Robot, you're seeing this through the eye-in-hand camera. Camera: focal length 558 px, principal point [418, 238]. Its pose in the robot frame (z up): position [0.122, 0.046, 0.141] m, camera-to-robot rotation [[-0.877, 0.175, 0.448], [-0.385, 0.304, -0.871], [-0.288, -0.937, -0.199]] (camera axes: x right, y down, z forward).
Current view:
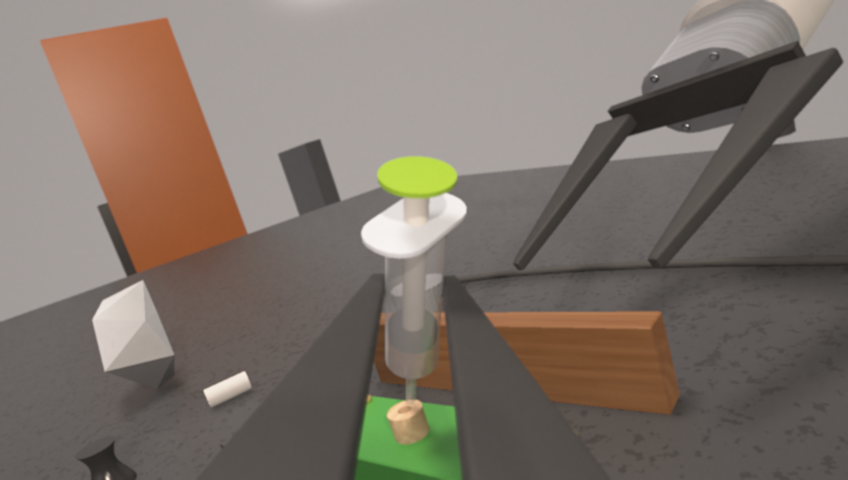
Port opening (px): [404, 409]
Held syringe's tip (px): [410, 401]
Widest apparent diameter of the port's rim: 15 px
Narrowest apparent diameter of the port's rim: 7 px
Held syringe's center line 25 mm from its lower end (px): [412, 354]
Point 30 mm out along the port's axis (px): [380, 338]
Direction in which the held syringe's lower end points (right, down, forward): [-0.03, 0.83, 0.56]
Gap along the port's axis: 2.9 mm
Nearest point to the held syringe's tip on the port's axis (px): [402, 403]
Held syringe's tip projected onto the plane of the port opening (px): [412, 408]
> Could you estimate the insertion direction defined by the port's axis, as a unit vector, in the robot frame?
[0.00, 0.00, -1.00]
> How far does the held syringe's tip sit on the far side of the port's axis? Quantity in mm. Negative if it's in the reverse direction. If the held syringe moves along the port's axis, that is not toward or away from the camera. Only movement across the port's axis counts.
-1.1
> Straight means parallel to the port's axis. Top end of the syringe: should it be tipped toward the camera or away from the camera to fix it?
away
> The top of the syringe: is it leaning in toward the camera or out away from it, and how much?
In toward the camera, 26 degrees
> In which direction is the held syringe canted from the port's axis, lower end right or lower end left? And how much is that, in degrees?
Left, 13 degrees
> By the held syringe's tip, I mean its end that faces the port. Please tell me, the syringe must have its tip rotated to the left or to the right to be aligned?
To the right.
